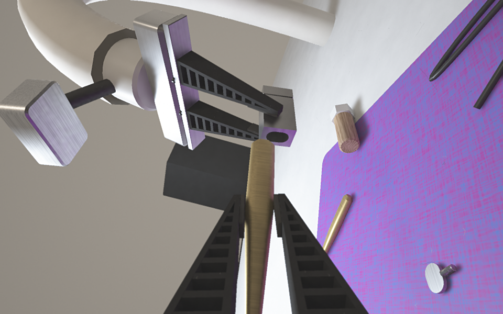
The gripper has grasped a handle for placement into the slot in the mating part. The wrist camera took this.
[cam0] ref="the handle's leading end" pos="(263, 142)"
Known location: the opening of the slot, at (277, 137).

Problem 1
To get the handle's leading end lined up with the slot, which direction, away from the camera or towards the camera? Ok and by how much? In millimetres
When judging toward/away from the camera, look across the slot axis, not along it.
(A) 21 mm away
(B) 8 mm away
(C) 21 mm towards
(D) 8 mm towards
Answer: A
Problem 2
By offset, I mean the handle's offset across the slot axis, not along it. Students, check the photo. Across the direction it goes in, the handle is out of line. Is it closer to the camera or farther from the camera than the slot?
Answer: Closer
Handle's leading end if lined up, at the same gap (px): (278, 160)
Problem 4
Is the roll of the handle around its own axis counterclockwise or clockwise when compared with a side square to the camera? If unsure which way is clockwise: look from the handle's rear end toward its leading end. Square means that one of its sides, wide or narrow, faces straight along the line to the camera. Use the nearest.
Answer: Clockwise
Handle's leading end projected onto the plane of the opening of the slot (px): (262, 118)
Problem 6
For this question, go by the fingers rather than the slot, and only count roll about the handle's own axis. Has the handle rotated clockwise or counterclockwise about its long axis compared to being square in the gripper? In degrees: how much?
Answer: 9.9 degrees clockwise
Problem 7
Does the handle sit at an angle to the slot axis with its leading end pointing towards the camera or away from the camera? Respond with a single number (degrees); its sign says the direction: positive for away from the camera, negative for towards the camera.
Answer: +6.4
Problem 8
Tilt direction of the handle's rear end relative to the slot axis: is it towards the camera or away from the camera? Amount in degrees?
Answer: 6.4 degrees towards
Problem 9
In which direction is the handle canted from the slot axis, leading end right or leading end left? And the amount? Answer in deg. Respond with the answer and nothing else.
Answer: 2.6 degrees right
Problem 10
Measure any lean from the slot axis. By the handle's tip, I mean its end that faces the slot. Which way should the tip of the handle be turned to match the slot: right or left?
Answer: Left
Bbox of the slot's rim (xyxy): [266, 131, 288, 142]
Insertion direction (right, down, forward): [0.01, -0.79, 0.62]
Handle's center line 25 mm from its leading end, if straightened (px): (263, 173)
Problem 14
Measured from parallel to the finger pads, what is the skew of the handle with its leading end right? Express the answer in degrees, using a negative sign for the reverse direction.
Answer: +4.3
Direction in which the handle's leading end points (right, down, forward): [0.07, -0.71, 0.70]
